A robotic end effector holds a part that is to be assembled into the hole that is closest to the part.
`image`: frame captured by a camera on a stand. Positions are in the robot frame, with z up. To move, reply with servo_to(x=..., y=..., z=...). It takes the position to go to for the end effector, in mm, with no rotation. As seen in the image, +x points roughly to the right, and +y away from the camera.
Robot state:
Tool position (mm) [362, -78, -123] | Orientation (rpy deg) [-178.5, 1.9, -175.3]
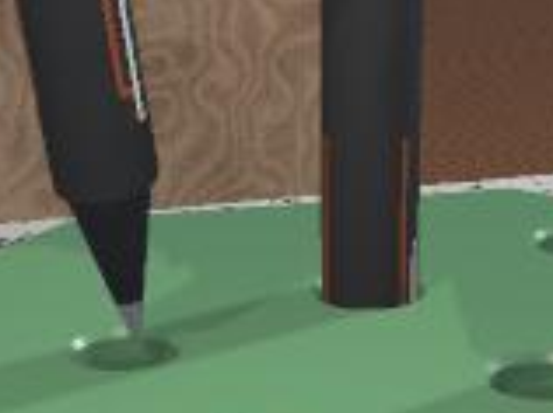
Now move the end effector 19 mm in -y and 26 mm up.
servo_to(x=362, y=-97, z=-97)
